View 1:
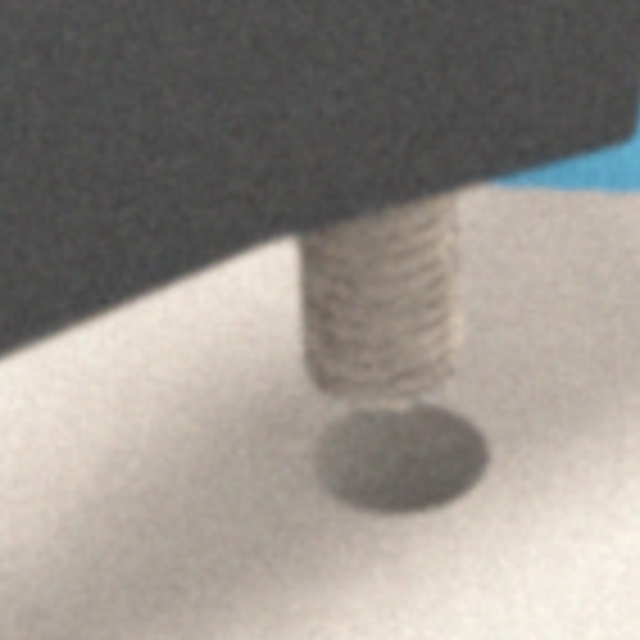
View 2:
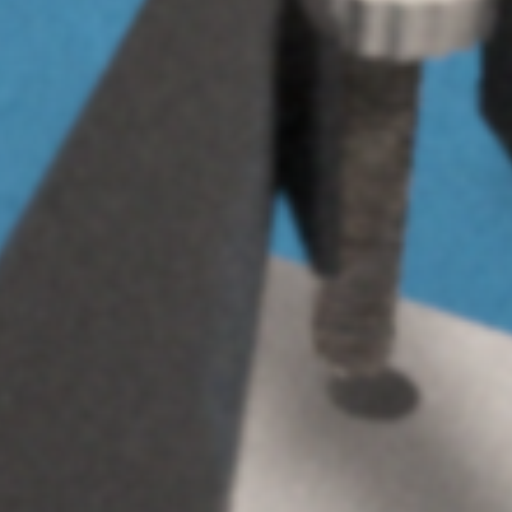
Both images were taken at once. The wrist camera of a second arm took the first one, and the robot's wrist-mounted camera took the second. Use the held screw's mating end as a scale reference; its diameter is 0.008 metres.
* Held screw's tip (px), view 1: (382, 361)
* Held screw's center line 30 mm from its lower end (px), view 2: (378, 79)
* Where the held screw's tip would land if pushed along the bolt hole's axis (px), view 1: (385, 429)
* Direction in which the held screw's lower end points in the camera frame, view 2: [-0.01, 0.92, 0.39]
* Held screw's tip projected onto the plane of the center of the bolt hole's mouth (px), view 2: (348, 390)
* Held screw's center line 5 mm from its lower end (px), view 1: (379, 284)
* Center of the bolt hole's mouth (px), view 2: (373, 392)
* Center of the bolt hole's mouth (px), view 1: (400, 457)

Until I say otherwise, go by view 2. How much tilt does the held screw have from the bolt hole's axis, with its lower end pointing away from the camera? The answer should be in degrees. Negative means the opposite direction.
1.0

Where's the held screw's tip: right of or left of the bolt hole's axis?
Left

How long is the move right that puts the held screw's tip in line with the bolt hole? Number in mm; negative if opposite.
2
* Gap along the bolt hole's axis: 4 mm
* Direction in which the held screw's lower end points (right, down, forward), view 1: [-0.03, 0.76, 0.64]
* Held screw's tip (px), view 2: (350, 351)

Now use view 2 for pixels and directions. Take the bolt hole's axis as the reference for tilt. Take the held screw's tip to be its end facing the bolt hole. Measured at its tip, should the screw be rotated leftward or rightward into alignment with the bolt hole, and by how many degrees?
Rightward, 2.7°
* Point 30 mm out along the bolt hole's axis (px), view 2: (386, 119)
